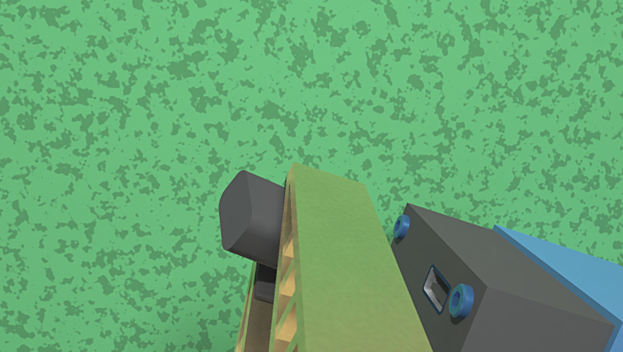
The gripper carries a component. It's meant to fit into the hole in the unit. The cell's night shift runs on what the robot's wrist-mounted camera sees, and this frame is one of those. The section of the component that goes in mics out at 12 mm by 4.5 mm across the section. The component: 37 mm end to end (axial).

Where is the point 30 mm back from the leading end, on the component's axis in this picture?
(266, 221)
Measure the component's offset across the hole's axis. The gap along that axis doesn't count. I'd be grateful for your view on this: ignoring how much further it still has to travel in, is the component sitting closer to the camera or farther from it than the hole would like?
closer
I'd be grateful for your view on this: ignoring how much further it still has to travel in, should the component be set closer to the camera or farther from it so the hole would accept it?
farther
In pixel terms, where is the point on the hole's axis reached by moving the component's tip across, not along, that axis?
(387, 274)
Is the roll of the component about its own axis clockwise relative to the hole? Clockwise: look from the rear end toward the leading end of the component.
Yes
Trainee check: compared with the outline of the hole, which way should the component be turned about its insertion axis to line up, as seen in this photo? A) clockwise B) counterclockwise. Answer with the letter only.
B
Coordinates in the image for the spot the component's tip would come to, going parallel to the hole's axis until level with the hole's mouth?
(440, 286)
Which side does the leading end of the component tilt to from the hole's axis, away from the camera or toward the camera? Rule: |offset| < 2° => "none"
Away
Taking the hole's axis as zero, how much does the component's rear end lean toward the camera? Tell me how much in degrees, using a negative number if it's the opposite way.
21
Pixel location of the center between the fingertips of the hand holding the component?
(307, 218)
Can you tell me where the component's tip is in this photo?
(391, 272)
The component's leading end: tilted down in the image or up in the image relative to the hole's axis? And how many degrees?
Down, 4°
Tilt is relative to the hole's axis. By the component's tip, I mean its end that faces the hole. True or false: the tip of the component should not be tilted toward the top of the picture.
False
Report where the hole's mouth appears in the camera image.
(435, 288)
